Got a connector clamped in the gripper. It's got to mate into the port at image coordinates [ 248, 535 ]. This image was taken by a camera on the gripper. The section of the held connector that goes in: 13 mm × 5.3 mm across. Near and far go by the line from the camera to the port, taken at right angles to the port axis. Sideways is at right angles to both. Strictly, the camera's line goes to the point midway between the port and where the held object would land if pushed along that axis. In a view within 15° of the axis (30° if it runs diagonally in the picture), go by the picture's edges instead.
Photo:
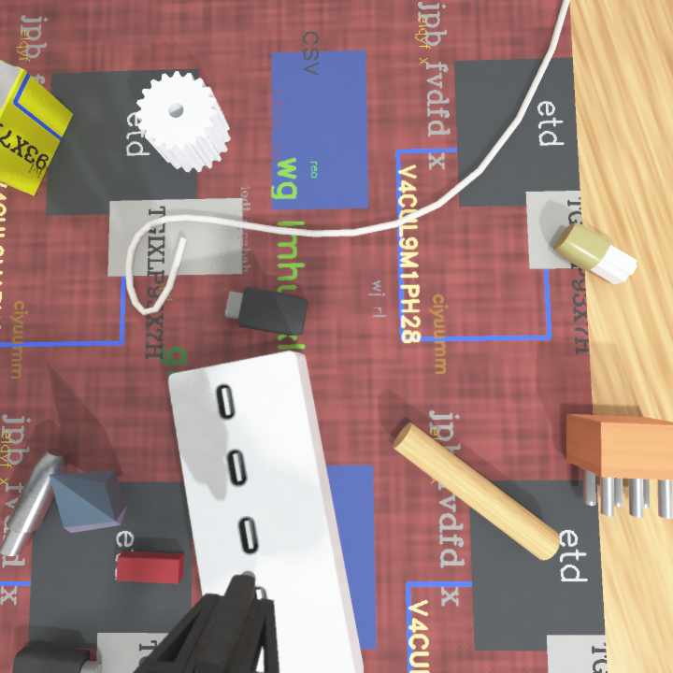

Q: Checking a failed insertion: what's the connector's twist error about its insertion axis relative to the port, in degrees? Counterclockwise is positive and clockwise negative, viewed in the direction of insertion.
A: -16°
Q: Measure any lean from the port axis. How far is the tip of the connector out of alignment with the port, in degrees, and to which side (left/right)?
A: 2 degrees, left
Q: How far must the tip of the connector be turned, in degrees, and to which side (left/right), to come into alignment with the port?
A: 2 degrees, right
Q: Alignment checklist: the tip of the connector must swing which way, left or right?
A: right
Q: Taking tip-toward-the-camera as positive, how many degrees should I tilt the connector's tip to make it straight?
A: -3 degrees
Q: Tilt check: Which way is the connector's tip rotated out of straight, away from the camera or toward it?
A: The tip is rotated 3° toward the camera.
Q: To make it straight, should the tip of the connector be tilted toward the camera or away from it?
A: The tip should be tilted 3° away from the camera.
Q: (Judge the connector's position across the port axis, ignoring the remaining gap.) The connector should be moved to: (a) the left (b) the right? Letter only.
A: a
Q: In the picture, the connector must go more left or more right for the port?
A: More left
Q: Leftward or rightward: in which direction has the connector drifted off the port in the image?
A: Rightward
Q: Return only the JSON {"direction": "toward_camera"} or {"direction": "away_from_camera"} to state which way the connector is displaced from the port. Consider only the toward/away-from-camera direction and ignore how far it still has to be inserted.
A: {"direction": "away_from_camera"}
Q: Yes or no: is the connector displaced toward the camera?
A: No
